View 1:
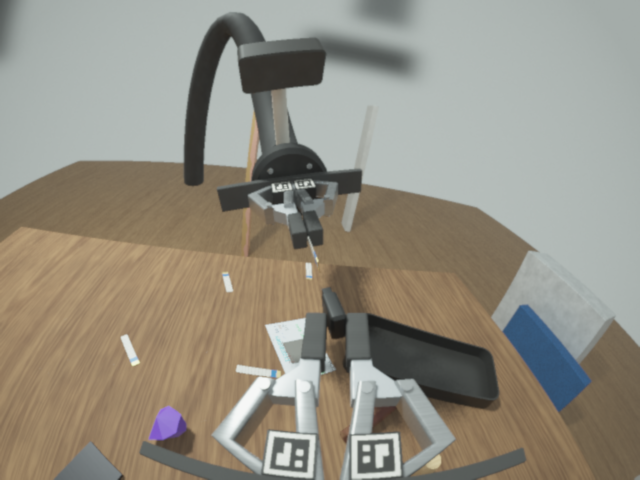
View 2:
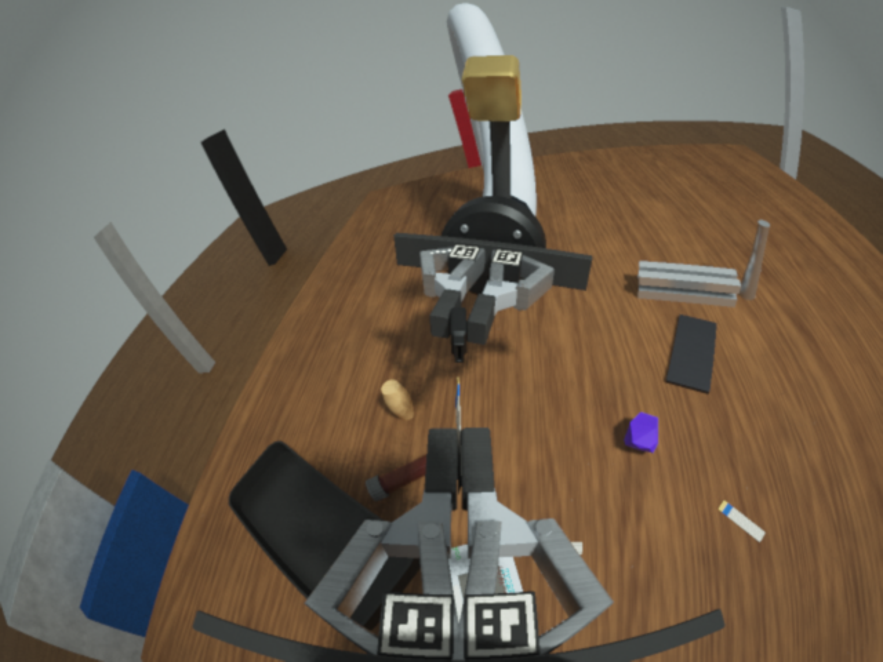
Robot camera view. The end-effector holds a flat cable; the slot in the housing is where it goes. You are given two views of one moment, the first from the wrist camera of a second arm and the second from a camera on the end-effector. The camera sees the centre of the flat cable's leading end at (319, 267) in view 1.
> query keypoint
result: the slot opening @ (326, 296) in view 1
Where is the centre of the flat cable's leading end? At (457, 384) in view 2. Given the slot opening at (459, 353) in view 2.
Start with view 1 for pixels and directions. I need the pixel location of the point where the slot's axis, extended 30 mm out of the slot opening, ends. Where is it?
(314, 265)
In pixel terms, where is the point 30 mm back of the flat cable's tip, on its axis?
(307, 238)
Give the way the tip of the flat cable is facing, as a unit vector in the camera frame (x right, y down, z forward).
[0.25, 0.55, -0.80]
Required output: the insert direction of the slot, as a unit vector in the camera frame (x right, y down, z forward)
[0.23, 0.46, -0.86]
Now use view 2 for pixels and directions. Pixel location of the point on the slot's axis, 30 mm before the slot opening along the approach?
(460, 410)
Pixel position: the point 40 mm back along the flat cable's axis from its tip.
(459, 472)
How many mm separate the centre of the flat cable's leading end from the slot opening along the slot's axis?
20.8 mm
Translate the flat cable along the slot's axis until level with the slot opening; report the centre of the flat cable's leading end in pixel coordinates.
(456, 346)
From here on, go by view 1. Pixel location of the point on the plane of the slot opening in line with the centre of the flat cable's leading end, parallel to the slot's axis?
(328, 289)
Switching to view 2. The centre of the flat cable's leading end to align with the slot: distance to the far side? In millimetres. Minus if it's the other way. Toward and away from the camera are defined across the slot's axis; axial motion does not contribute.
4.7
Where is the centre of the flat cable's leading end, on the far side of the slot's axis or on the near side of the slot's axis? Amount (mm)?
near side, 4.7 mm
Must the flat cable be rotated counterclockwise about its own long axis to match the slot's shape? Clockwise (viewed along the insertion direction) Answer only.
yes
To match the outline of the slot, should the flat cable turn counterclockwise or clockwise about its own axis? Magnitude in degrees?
counterclockwise, 7°
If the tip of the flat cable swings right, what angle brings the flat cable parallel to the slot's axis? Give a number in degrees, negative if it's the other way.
1
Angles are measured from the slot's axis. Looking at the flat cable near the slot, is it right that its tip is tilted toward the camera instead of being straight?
No
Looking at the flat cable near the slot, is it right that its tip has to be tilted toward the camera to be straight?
Yes
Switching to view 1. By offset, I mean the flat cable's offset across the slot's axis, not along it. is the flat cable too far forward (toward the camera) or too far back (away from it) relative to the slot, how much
too far forward, 4.2 mm
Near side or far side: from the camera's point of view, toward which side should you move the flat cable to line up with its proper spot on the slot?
Far side
